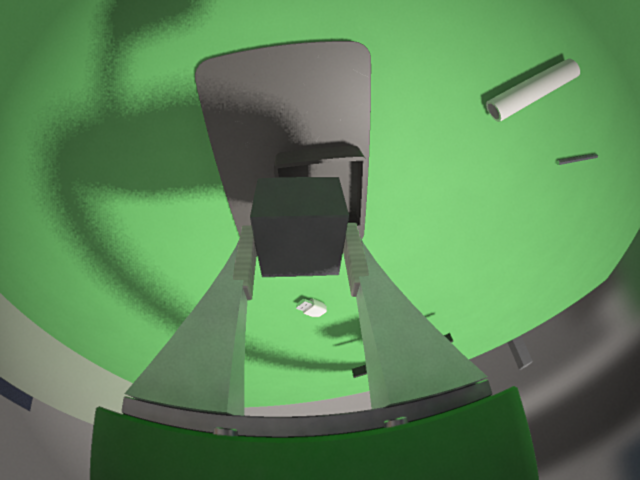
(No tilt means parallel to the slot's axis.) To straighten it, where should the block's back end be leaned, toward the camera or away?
It should be leaned toward the camera.

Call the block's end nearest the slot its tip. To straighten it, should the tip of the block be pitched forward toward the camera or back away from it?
The tip should be pitched back away from the camera.

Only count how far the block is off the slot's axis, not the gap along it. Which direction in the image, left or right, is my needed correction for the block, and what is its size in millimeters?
Right, 13 mm

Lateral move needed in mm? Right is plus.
13 mm

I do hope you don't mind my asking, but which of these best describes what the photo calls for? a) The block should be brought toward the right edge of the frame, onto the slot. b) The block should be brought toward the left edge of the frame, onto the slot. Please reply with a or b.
a

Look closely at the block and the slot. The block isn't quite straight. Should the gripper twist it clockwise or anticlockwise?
anticlockwise

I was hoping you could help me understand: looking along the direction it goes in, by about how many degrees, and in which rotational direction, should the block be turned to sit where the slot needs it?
6° counterclockwise

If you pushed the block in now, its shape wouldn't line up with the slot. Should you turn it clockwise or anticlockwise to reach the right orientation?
Turn it anticlockwise.

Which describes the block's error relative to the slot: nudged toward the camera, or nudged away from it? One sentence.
It's nudged toward the camera.

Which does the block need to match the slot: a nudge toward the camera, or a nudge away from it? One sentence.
It needs a nudge away from the camera.
